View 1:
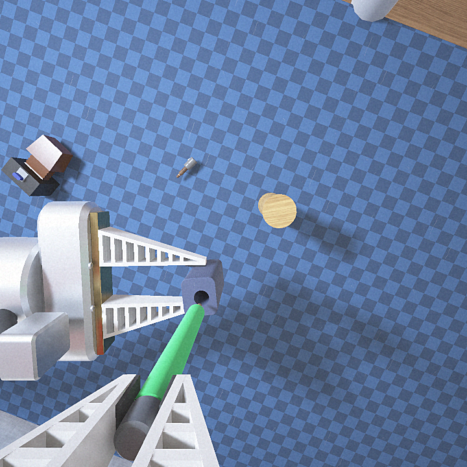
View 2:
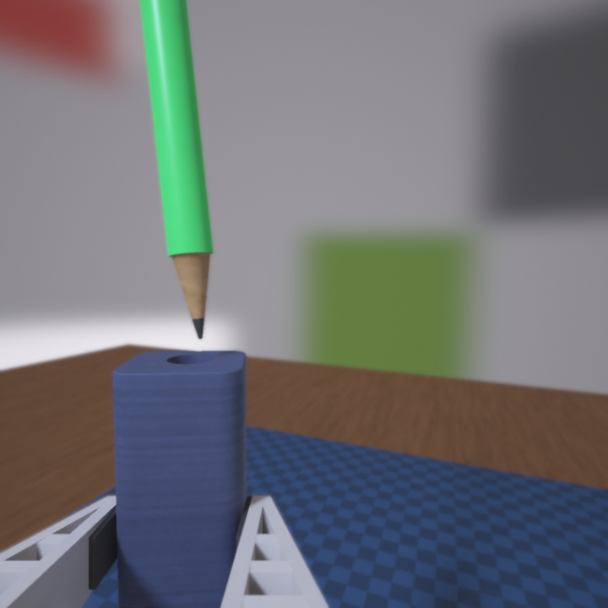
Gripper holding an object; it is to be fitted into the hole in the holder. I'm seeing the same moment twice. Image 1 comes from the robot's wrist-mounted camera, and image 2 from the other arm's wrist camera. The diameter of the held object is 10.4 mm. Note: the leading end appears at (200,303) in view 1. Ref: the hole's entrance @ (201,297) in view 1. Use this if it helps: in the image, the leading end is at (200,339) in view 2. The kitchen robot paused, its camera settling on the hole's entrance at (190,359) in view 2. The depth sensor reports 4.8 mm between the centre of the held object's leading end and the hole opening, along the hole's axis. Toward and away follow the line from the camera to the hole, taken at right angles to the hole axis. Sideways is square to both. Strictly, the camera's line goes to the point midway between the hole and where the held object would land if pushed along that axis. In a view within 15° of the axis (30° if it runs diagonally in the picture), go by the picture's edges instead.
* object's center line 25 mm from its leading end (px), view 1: (195,314)
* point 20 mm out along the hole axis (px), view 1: (196,309)
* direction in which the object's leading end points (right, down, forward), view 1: [0.03, -0.02, 1.00]
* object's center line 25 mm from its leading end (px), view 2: (189,234)
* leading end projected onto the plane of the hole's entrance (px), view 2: (200,359)
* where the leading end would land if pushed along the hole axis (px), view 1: (201,301)

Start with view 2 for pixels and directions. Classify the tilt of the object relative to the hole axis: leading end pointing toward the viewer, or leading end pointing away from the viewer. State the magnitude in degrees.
3° toward

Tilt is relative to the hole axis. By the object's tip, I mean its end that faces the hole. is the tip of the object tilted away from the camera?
no

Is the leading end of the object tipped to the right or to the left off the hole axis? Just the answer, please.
right

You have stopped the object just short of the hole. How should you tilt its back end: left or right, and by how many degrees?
Right, 5°
